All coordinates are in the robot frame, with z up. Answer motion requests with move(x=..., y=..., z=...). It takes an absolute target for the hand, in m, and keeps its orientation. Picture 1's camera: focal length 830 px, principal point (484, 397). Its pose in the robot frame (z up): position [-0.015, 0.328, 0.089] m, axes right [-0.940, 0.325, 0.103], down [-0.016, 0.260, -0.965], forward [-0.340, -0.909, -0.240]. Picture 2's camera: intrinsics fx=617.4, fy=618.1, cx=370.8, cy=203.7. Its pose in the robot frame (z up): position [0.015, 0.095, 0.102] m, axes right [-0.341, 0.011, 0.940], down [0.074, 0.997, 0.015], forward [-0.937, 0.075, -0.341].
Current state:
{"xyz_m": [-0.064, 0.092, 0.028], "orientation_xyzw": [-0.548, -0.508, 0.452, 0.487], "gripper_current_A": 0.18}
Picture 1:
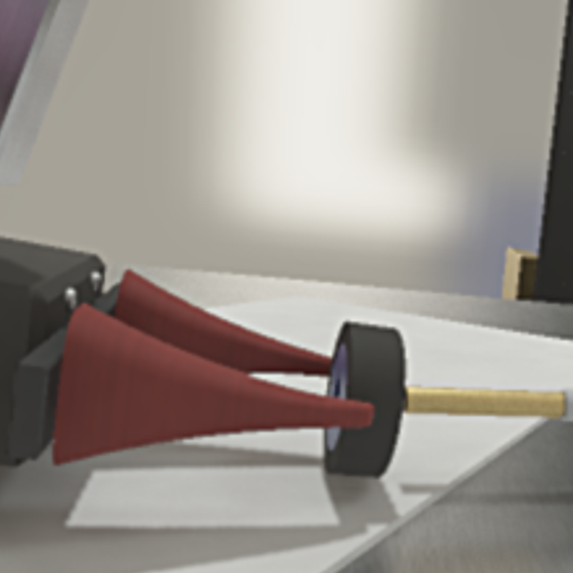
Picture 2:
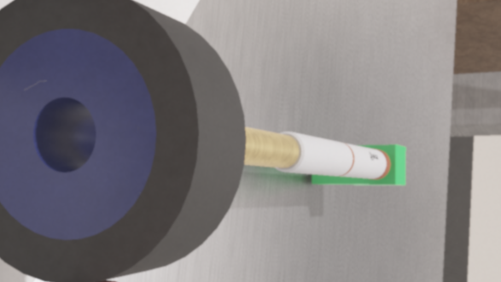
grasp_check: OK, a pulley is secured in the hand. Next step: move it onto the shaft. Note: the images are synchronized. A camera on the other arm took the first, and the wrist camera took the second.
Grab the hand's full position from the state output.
[-0.064, 0.092, 0.028]
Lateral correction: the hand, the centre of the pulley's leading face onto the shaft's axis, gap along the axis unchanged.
move(x=-0.064, y=0.090, z=0.028)
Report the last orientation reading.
[-0.548, -0.508, 0.452, 0.487]
